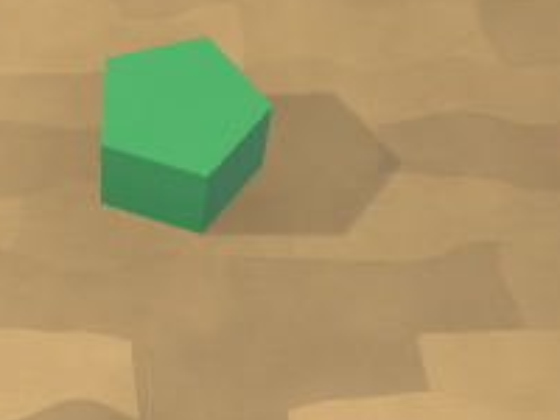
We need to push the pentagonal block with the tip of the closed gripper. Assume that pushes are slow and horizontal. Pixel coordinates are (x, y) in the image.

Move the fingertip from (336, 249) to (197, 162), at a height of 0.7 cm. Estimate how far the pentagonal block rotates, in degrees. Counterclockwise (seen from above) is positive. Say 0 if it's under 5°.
0
